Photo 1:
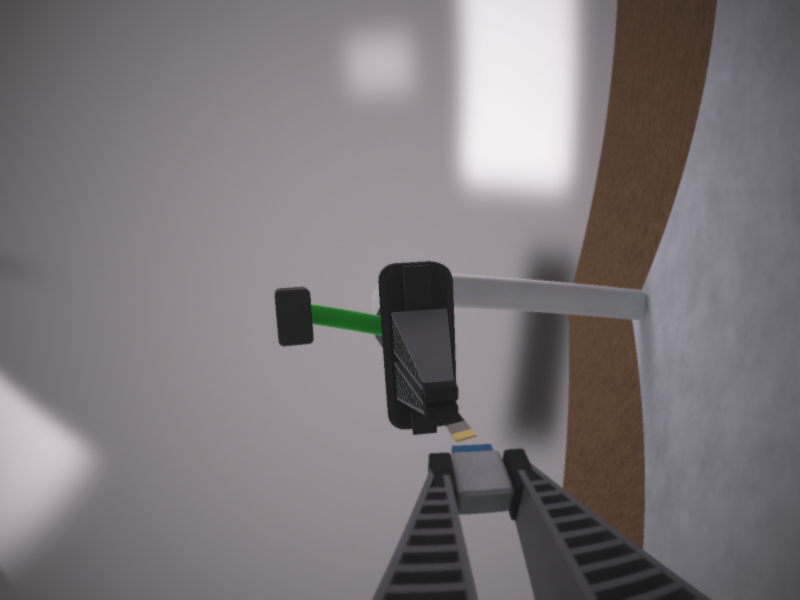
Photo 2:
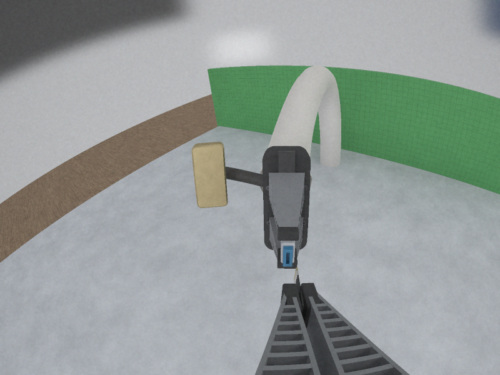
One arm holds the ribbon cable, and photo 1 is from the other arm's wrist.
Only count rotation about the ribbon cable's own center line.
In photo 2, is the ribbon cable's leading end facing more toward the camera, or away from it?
Away
